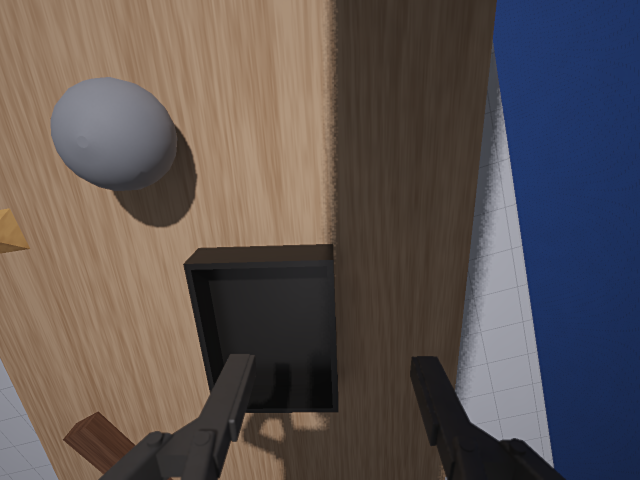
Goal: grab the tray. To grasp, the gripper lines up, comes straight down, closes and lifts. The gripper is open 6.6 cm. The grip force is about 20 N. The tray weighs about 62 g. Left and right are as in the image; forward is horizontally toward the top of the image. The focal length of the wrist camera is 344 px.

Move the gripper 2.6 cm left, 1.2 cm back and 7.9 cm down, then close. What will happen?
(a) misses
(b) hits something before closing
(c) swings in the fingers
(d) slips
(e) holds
e

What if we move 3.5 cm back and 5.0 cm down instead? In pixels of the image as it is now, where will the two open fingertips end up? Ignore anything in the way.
[277, 352] and [387, 354]
